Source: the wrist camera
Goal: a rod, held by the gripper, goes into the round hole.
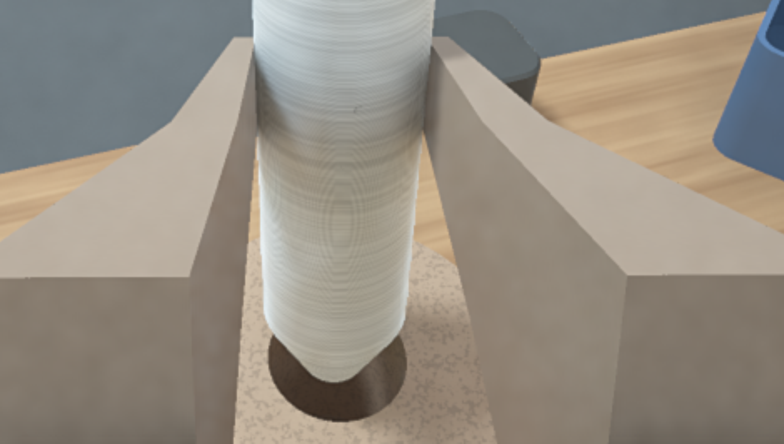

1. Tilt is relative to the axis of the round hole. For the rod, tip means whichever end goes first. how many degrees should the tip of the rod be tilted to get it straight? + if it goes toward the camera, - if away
-4°
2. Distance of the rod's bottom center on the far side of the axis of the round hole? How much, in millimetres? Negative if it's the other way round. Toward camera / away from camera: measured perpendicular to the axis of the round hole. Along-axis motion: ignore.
0
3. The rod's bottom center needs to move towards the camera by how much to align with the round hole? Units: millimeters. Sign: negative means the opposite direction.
0
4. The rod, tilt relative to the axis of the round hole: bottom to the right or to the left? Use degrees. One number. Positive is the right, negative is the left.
3
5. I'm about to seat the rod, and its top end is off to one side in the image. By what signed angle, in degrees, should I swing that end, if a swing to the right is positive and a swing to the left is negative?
3°
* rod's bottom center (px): (333, 356)
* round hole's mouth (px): (337, 357)
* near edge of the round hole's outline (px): (330, 421)
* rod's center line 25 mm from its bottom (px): (335, 277)
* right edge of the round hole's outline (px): (407, 365)
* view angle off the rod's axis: 37°
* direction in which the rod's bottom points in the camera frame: [0.00, 0.82, 0.58]
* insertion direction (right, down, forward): [-0.04, 0.77, 0.63]
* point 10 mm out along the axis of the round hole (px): (340, 329)
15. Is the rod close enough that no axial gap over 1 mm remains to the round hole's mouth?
yes
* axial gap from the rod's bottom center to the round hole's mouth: 1 mm
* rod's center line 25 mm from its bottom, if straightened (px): (340, 284)
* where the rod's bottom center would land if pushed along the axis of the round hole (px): (333, 357)
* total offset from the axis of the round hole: 1 mm
